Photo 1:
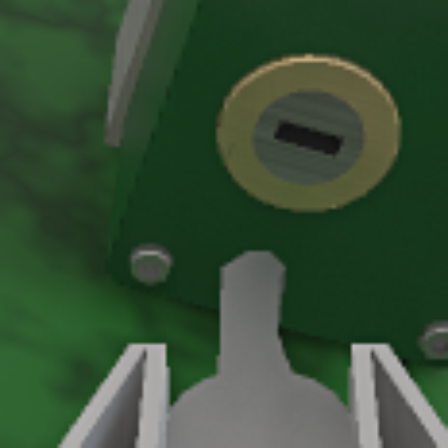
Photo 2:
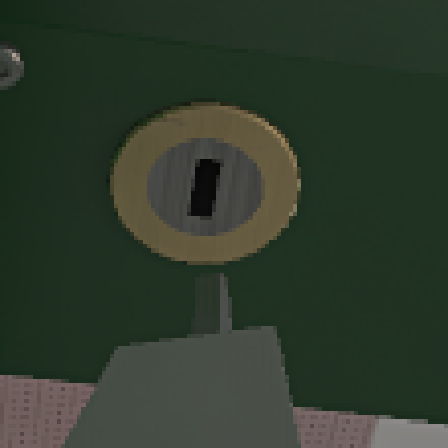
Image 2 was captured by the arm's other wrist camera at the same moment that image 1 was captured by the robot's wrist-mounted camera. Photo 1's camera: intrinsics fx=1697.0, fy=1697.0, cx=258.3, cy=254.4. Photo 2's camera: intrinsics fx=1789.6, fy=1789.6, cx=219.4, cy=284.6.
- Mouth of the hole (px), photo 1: [308, 138]
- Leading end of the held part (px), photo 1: [258, 260]
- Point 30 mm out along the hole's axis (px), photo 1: [315, 285]
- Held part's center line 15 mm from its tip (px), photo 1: [258, 348]
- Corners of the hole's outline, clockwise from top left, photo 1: [280, 119], [344, 138], [336, 156], [273, 138]
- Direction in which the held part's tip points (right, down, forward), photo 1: [0.00, -0.60, 0.80]
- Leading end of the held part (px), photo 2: [214, 288]
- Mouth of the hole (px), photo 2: [204, 188]
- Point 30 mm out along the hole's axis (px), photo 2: [202, 345]
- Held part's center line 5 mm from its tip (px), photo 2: [214, 317]
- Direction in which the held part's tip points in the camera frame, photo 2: [0.00, -0.60, 0.80]
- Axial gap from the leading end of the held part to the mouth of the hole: 28.6 mm
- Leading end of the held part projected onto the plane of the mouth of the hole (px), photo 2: [215, 141]
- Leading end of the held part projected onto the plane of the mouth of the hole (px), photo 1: [258, 121]
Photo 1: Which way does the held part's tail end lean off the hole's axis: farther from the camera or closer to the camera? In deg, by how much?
0°
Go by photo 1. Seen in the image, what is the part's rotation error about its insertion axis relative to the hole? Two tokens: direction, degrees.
anticlockwise 19
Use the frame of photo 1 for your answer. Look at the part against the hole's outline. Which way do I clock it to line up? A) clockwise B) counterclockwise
A
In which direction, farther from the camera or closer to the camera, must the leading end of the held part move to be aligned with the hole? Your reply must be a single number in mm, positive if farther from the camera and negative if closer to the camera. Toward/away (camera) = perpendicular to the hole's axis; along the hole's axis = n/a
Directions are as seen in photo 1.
2.6
